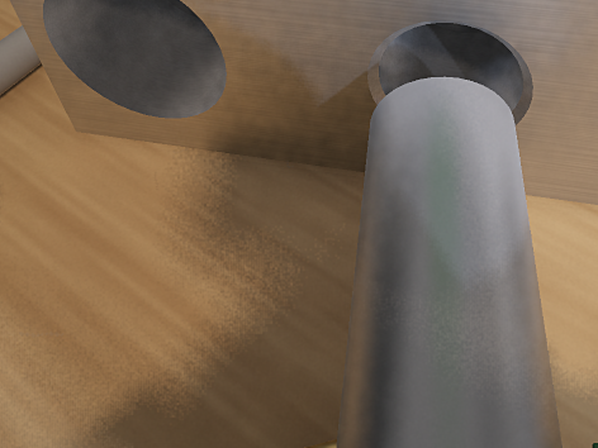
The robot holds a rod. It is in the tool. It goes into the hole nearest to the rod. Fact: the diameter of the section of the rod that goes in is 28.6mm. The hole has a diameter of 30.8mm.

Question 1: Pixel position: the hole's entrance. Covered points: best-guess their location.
(448, 87)
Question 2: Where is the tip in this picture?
(441, 131)
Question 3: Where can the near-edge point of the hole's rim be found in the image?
(458, 30)
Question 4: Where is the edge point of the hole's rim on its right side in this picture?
(521, 100)
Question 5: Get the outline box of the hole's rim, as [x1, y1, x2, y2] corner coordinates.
[377, 28, 523, 138]
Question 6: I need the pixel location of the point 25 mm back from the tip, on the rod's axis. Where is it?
(443, 239)
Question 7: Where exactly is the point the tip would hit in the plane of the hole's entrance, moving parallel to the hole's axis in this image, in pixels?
(448, 92)
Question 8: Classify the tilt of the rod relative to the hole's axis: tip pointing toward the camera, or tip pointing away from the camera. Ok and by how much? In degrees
Away, 1 deg
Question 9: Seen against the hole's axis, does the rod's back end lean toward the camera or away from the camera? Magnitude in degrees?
Toward, 1 deg
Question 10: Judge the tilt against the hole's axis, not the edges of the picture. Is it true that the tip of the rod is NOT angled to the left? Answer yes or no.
no
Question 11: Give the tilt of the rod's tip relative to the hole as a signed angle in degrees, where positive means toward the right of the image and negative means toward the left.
-8°
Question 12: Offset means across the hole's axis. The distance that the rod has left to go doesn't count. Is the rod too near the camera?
No
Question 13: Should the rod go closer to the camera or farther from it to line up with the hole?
Closer
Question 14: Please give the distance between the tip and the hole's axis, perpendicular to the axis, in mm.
1.5 mm
